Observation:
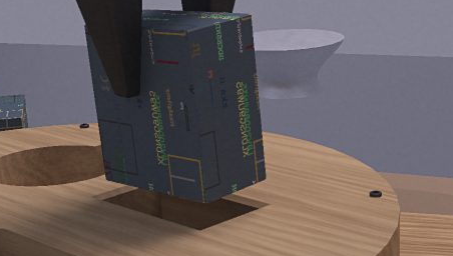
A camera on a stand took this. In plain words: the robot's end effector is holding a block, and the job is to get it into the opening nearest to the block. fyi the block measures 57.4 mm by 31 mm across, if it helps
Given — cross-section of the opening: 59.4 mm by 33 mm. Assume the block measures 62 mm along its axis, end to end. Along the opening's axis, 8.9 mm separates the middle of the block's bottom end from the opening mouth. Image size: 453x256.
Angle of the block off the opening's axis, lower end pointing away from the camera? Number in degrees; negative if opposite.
0
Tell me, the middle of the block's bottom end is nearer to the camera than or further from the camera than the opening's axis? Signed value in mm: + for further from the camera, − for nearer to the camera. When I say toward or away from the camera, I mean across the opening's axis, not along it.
-2.7
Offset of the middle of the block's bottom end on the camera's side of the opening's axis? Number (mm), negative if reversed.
+2.7
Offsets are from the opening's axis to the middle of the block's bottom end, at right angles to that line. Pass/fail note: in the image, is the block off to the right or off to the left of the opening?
Off to the right
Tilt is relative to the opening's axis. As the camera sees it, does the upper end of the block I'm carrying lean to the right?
No
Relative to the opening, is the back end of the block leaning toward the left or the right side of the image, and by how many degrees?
Toward the left side, 3 degrees
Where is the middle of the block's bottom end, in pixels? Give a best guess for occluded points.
[183, 180]
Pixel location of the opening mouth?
[178, 200]
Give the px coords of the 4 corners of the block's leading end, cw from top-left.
[107, 180], [164, 160], [264, 180], [206, 203]
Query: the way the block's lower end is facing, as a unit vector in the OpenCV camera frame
[0.12, 0.94, 0.31]
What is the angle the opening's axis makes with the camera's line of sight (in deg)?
72 degrees
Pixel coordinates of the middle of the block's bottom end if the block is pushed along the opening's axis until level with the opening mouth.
[185, 202]
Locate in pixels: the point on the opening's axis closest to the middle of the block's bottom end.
[176, 178]
